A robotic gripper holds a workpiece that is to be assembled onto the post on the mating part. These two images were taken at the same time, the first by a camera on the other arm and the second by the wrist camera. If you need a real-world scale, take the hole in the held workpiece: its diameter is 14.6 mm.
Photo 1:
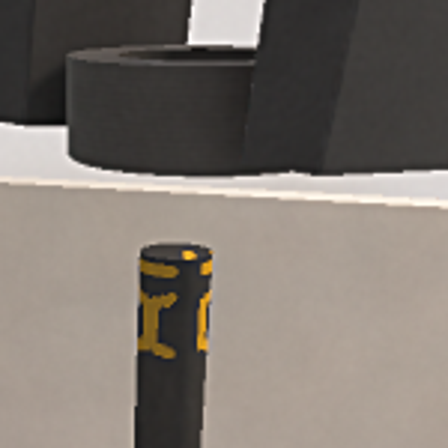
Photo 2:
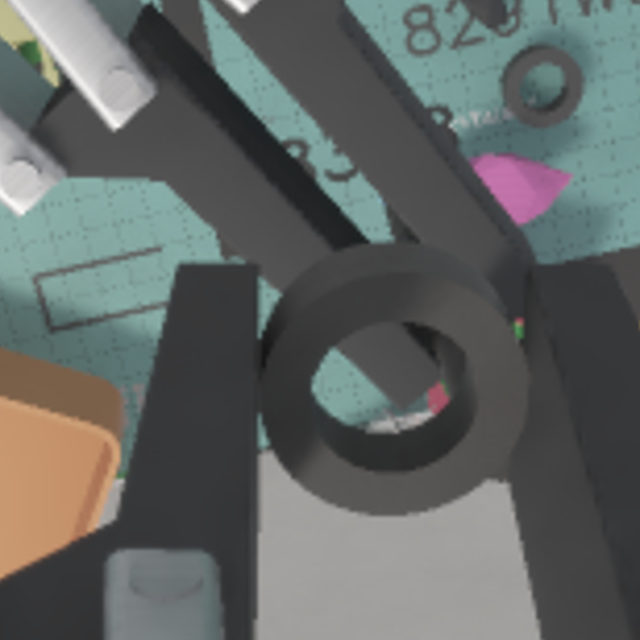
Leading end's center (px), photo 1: (197, 155)
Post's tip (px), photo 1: (176, 251)
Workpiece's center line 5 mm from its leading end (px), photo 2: (391, 383)
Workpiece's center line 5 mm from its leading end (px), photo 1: (200, 95)
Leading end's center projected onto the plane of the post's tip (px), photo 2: (374, 307)
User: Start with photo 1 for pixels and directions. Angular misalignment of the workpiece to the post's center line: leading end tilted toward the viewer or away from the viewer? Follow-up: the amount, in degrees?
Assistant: 0 degrees
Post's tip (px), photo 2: (504, 447)
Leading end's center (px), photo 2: (386, 360)
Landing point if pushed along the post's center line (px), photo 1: (190, 300)
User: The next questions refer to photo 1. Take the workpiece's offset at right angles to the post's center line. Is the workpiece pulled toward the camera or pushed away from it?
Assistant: pulled
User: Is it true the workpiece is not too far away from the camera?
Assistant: Yes
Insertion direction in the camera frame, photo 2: [0.00, -0.46, 0.89]
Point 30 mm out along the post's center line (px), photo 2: (558, 603)
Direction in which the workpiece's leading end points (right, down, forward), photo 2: [0.00, -0.46, 0.89]
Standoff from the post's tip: 13.0 mm
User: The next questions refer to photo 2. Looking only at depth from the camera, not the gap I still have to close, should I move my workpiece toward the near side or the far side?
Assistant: Toward the far side.
